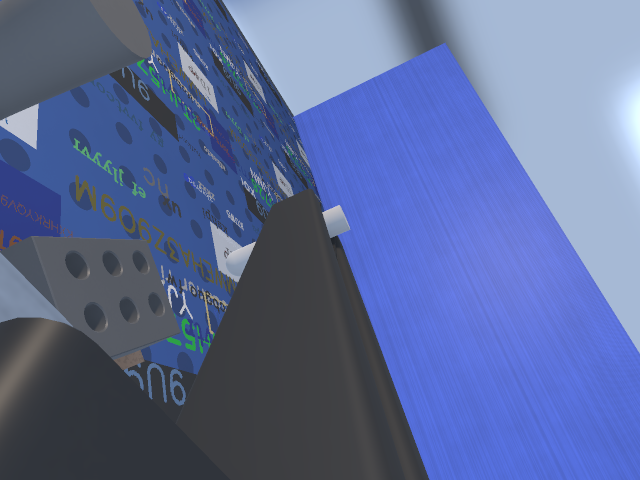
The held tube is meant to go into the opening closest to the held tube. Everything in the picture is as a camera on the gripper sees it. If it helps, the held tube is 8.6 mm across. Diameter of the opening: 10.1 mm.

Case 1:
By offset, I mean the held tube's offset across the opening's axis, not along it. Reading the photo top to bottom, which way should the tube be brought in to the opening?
Toward the top

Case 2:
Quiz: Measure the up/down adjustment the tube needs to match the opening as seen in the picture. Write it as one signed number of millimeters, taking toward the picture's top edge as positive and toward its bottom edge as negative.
+2.6 mm

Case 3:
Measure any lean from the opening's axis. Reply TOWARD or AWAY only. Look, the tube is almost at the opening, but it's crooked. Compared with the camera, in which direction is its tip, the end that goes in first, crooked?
TOWARD

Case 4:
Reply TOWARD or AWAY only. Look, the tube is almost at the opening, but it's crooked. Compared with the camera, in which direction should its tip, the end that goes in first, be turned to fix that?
AWAY

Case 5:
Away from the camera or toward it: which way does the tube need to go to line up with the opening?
toward

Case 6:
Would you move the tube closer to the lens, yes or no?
Yes
